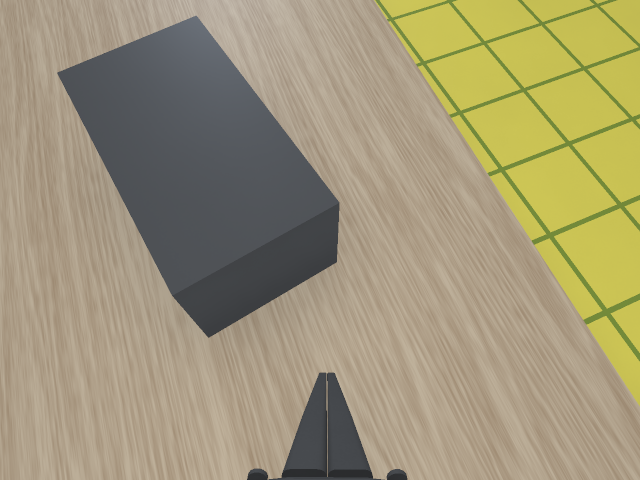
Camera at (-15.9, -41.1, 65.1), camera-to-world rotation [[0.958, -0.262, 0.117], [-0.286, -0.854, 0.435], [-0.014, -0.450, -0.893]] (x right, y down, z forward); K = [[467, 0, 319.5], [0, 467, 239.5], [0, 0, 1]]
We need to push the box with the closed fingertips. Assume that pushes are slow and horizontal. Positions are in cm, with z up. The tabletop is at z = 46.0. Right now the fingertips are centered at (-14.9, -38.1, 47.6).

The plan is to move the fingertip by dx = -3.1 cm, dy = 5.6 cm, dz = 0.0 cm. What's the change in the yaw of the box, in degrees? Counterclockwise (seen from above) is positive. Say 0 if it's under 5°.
-8

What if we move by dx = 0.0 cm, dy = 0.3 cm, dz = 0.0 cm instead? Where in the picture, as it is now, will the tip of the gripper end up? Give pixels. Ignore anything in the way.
(324, 371)
